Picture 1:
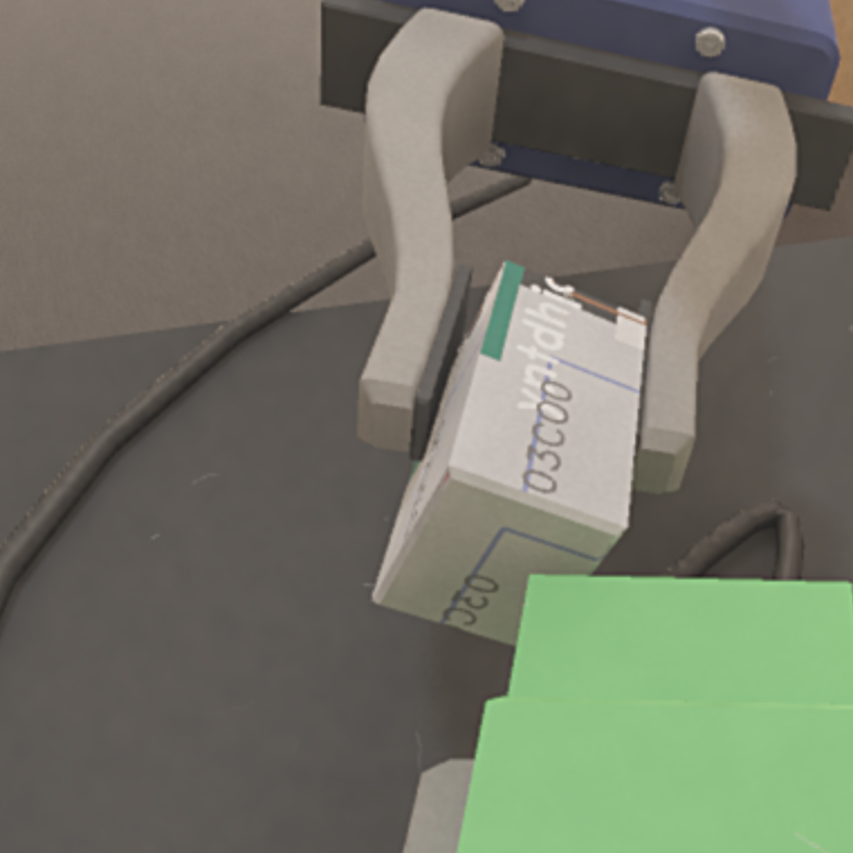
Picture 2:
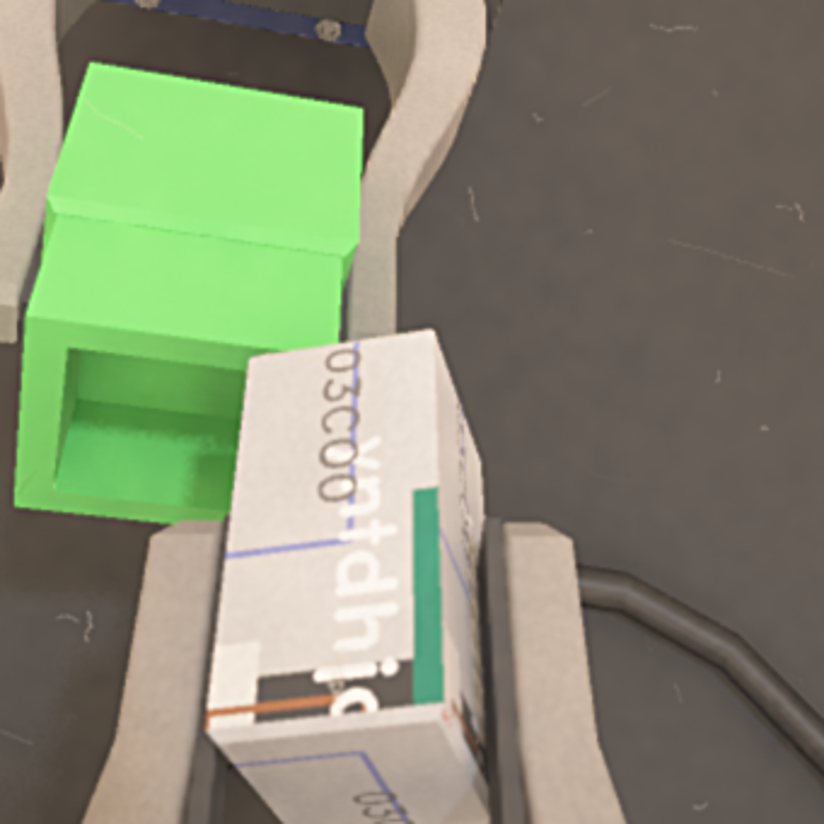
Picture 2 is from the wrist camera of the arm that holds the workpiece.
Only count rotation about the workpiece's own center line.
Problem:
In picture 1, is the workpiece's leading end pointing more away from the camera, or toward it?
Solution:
toward
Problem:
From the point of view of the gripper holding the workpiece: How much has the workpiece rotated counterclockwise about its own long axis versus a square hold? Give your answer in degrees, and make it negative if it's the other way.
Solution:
15
